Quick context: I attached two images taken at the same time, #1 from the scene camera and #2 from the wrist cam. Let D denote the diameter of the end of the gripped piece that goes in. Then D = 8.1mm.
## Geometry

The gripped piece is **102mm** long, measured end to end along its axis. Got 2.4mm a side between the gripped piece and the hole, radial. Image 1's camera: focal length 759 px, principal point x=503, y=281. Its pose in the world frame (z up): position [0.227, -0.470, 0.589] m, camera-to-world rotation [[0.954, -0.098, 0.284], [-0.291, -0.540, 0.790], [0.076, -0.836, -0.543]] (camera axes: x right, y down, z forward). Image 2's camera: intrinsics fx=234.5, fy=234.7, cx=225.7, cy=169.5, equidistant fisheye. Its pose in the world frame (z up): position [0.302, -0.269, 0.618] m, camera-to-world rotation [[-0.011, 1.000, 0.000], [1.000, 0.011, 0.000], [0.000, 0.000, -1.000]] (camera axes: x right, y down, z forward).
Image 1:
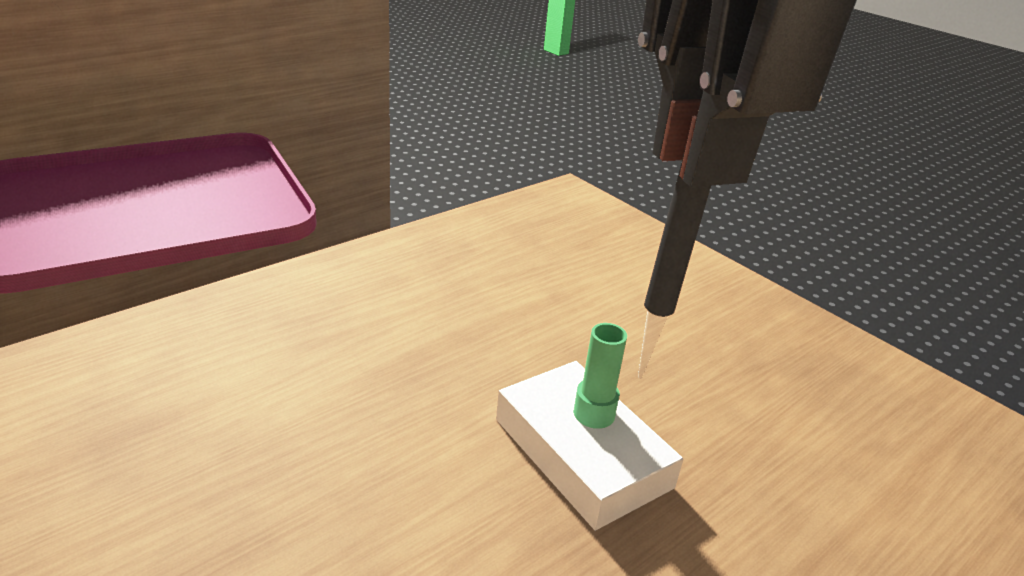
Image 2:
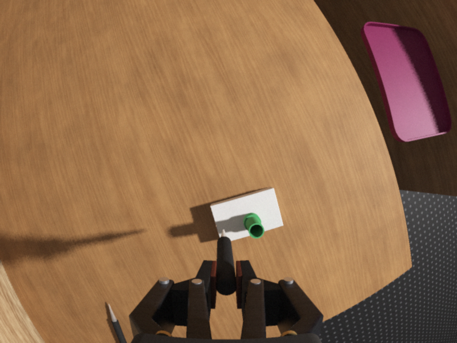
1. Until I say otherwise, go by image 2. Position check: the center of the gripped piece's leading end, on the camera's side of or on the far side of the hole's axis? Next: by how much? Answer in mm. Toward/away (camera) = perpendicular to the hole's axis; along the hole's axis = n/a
9 mm to the camera's side

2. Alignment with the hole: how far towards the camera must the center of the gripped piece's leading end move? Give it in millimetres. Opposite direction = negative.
-9

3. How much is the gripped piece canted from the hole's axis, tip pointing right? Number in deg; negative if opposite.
-1

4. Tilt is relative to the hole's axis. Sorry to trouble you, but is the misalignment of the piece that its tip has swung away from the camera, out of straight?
No

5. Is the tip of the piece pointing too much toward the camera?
Yes
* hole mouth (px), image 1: x=609, y=333
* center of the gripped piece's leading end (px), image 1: x=639, y=377
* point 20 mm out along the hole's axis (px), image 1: x=616, y=294
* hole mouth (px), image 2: x=256, y=230
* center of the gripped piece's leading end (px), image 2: x=223, y=230
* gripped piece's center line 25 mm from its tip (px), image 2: x=223, y=239
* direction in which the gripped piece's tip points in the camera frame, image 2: [-0.03, -0.07, 1.00]
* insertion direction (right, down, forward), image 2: [0.00, 0.00, 1.00]
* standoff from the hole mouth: 2 mm
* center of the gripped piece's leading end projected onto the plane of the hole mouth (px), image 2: x=223, y=229
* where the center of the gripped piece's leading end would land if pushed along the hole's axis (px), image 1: x=638, y=381
